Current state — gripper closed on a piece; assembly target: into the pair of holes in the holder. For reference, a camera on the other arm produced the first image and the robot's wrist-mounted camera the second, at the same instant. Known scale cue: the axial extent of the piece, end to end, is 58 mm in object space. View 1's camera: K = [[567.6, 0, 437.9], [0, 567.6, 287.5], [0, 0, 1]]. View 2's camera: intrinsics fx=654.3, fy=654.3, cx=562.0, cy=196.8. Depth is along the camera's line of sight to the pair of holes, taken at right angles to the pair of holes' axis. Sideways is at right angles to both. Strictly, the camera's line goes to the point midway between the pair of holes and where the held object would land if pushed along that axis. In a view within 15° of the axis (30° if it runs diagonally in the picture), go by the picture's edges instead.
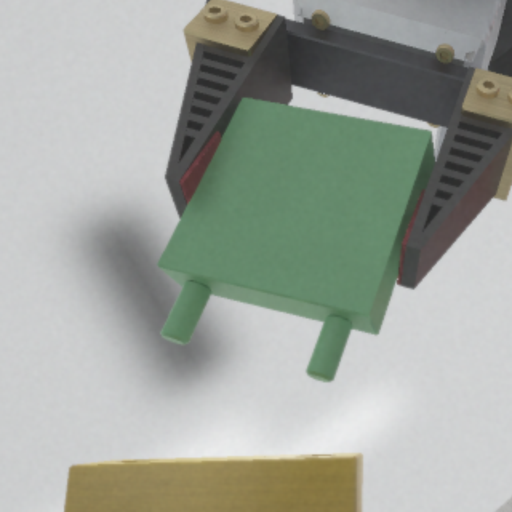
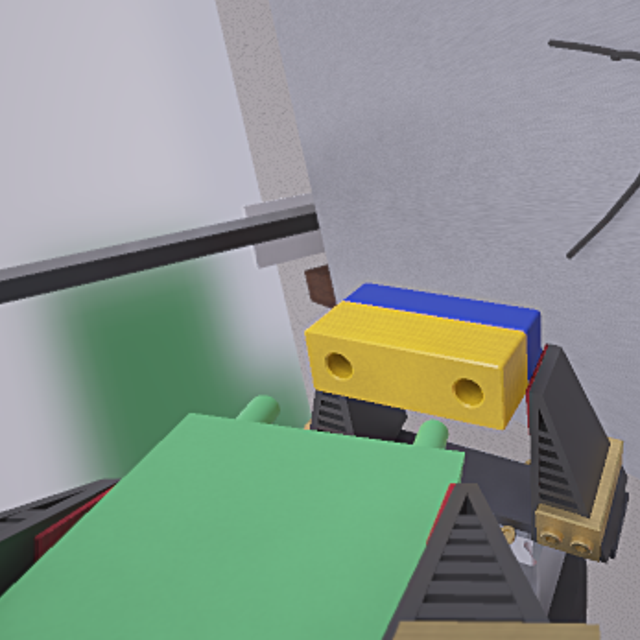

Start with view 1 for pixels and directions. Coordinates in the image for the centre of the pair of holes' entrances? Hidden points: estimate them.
x=228, y=458
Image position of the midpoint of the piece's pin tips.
x=244, y=359
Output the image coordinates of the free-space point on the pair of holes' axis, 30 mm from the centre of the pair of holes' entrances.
x=237, y=298
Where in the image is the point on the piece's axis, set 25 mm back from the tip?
x=290, y=250
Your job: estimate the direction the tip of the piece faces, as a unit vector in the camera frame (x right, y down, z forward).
[-0.26, 0.89, -0.37]
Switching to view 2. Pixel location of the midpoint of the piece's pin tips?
x=350, y=419
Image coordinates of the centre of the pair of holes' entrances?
x=401, y=379
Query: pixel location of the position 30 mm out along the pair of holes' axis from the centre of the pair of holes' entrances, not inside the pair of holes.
x=311, y=480
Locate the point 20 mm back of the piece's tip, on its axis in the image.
x=310, y=489
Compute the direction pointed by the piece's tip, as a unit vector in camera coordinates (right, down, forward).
[0.01, -0.23, 0.97]
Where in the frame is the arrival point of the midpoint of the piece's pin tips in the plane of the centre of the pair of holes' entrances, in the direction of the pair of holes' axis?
x=402, y=363
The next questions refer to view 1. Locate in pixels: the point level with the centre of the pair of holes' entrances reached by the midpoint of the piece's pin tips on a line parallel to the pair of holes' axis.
x=239, y=456
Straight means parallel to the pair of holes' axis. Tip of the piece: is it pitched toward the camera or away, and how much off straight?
Toward, 3°
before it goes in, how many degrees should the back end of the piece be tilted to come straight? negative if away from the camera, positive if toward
+3°
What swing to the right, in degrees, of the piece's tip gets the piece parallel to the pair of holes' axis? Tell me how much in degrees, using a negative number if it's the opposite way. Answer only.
19
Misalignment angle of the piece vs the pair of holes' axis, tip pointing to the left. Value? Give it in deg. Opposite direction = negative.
19
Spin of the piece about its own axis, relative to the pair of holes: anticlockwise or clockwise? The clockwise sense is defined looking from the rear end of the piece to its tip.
clockwise
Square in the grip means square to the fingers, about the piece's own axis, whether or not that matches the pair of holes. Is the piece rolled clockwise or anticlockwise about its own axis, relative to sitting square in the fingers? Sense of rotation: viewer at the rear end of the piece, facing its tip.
clockwise
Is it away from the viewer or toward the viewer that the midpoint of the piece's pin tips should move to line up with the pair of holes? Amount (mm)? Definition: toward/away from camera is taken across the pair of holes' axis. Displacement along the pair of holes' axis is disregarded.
toward, 4 mm
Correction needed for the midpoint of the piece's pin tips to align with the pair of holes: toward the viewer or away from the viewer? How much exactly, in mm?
toward, 4 mm
